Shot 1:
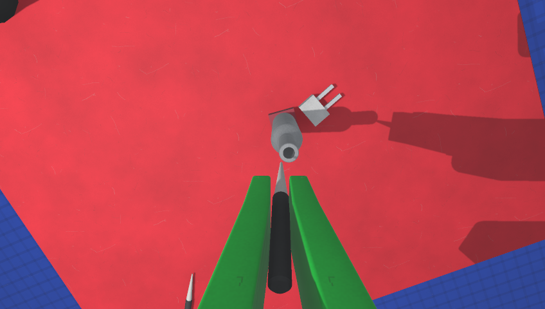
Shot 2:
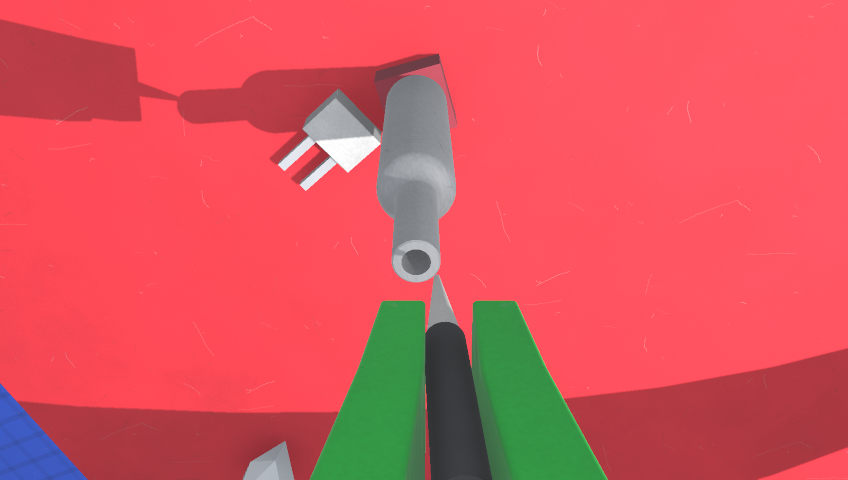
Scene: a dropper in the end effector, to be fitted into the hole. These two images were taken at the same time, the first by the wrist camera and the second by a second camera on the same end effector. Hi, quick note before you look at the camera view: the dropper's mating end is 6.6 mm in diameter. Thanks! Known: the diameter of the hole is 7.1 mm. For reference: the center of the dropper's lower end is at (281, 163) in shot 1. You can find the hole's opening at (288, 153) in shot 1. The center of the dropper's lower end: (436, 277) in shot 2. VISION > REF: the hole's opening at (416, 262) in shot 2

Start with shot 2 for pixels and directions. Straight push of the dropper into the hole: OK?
No. Swing the dropper's back end 12° further from the camera, pivoting on its tip. Move the dropper 4.7 mm to the left and 2.8 mm further from the camera. Then slide it straight in.
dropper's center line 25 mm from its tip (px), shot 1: (281, 186)
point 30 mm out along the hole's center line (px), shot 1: (291, 166)
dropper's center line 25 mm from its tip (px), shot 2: (441, 319)
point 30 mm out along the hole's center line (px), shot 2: (415, 334)
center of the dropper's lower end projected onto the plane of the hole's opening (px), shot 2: (435, 251)
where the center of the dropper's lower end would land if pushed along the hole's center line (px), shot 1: (281, 157)
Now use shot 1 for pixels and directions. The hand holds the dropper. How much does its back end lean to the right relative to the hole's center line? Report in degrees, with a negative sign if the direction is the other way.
-1
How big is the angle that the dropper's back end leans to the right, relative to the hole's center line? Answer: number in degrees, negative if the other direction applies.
-1
